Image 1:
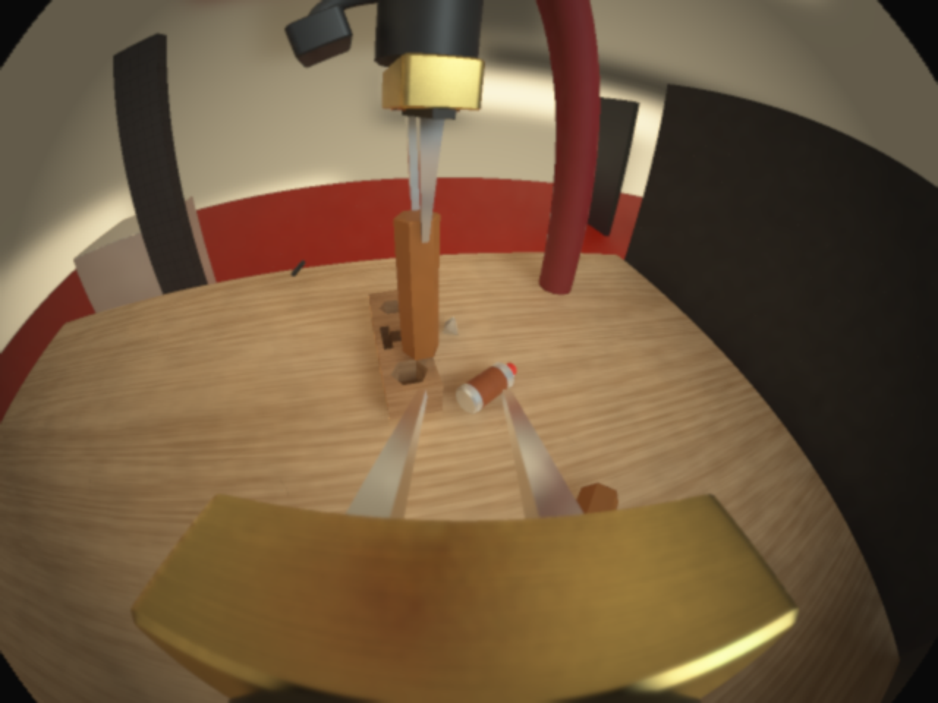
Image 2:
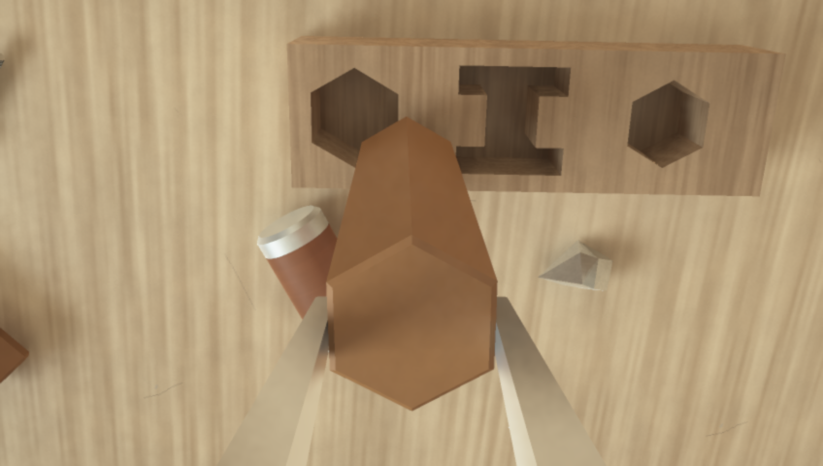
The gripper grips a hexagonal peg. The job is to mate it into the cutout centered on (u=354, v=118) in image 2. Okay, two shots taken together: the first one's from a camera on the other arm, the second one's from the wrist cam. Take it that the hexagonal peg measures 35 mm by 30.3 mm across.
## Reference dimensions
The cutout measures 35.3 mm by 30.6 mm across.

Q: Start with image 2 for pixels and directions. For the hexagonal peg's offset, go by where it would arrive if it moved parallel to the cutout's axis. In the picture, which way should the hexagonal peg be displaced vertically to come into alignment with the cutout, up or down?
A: Up
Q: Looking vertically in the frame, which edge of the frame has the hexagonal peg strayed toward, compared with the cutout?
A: The bottom edge
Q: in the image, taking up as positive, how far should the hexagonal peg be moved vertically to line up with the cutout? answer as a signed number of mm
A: +14.9 mm
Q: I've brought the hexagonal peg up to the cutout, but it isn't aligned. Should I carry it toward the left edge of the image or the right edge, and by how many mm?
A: The left edge, 18.2 mm
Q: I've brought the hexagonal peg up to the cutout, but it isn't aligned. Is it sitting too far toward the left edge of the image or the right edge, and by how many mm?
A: The right edge, 18.2 mm
